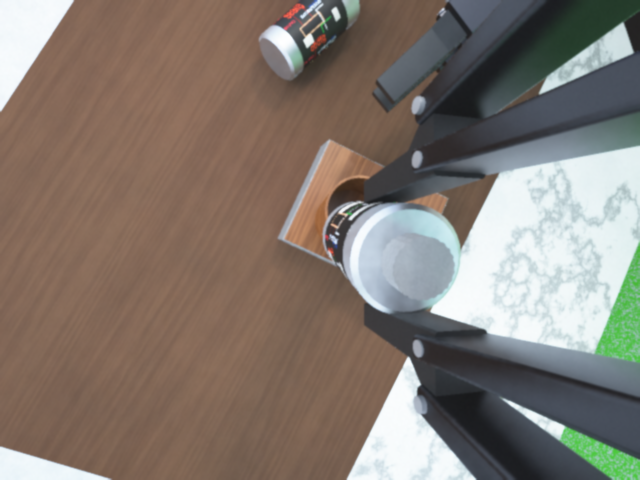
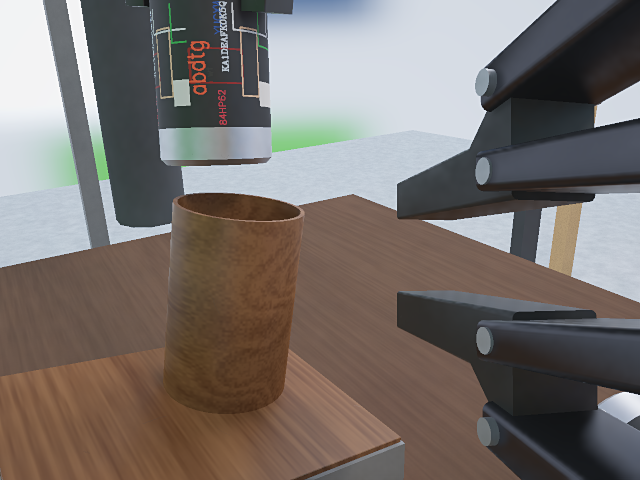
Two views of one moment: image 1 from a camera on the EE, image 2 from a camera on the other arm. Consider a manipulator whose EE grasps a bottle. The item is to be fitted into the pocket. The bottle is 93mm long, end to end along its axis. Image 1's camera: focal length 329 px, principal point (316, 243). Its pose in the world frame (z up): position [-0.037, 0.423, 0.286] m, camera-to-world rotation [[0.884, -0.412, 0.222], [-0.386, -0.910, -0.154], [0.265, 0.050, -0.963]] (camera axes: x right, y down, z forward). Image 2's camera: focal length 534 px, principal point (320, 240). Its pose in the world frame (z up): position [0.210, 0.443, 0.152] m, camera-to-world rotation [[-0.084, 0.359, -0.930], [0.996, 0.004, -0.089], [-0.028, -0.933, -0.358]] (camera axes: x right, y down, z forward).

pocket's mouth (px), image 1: (360, 211)
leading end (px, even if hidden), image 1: (355, 235)
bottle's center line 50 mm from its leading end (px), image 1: (381, 248)
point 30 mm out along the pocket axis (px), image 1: (374, 203)
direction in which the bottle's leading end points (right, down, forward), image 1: [-0.10, -0.13, 0.99]
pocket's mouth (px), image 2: (240, 205)
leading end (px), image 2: (217, 163)
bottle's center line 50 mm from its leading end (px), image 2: (209, 14)
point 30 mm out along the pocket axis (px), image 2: (248, 115)
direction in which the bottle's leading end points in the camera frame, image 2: [0.02, 0.98, 0.18]
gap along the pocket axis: 11 mm
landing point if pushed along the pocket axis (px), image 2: (215, 195)
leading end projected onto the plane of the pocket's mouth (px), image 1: (351, 236)
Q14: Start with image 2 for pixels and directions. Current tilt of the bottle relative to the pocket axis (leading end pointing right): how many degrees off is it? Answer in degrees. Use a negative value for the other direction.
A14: 7
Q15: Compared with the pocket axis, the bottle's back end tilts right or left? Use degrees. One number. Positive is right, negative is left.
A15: -7
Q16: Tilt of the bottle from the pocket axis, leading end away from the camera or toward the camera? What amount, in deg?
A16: toward, 6°
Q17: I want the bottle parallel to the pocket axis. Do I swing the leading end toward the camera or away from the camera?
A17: away
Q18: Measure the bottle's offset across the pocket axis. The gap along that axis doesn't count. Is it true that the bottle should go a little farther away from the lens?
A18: No
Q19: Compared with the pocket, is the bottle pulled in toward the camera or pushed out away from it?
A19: Pushed out
